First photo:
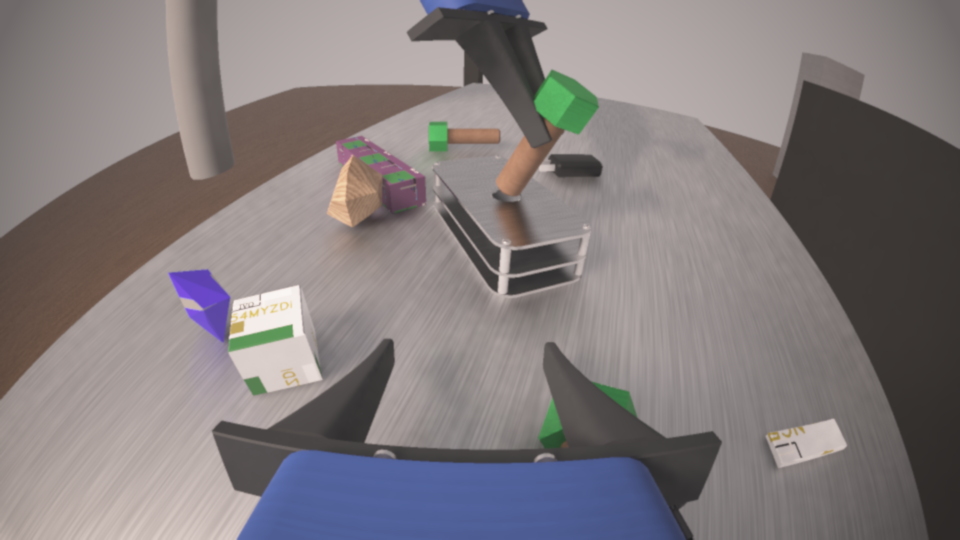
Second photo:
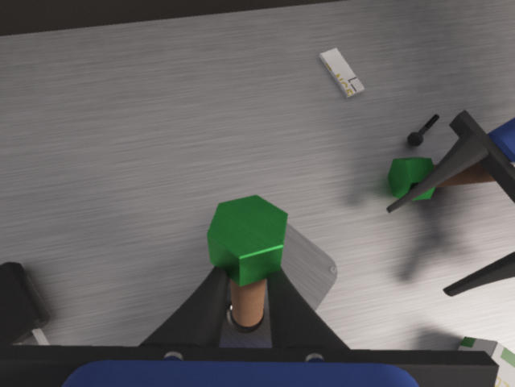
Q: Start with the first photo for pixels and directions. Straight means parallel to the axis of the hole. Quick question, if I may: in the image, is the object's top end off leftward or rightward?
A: It is off 25.0° rightward.
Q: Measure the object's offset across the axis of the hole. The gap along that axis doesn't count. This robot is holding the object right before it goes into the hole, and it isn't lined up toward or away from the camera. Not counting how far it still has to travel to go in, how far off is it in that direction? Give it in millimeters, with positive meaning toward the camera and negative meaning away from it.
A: +1 mm
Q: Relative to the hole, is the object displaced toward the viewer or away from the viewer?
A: Toward the viewer
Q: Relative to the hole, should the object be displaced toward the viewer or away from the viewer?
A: Away from the viewer
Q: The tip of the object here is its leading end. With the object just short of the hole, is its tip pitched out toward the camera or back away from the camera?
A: Back away from the camera
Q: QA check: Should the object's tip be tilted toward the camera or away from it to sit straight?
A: The tip should be tilted 11.1° toward the camera.
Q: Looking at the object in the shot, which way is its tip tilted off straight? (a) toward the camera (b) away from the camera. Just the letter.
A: b
